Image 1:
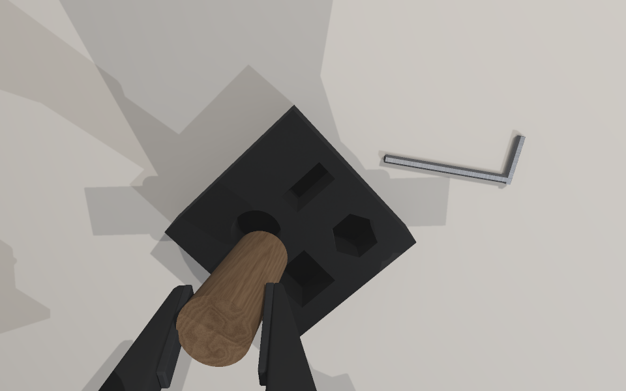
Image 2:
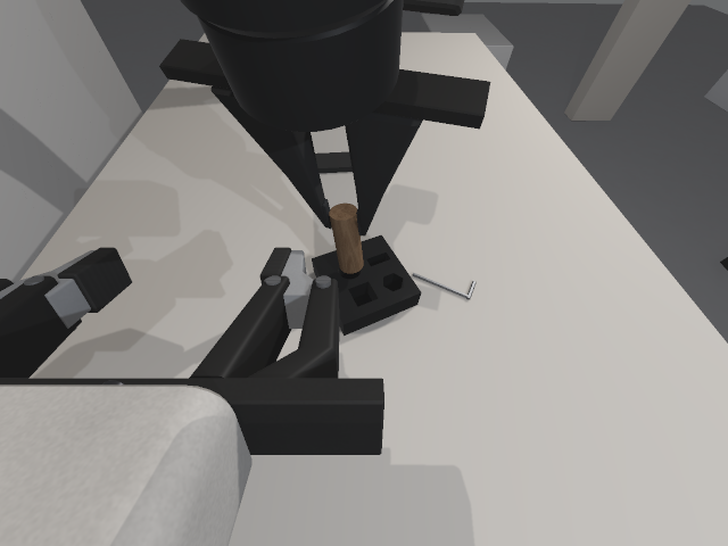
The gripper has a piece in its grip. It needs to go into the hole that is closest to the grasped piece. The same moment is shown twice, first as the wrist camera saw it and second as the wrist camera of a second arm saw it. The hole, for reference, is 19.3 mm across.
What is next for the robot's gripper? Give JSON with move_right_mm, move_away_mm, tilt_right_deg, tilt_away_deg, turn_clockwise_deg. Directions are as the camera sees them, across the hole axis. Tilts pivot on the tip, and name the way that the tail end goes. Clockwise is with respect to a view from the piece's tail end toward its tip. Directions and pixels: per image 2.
{"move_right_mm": -1.5, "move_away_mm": 4.3, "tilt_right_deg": 5, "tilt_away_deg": -6, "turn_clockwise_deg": 0}
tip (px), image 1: (261, 256)
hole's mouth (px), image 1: (256, 234)
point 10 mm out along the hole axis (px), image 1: (253, 244)
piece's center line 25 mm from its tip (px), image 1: (242, 286)
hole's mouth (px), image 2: (349, 269)
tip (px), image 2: (351, 264)
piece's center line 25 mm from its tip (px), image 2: (347, 240)
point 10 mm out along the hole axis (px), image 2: (349, 262)
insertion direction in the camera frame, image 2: [-0.02, 0.59, 0.80]
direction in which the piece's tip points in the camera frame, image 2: [0.08, 0.68, 0.73]
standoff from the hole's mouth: 12.1 mm
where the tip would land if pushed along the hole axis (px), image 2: (351, 273)
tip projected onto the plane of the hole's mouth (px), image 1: (264, 243)
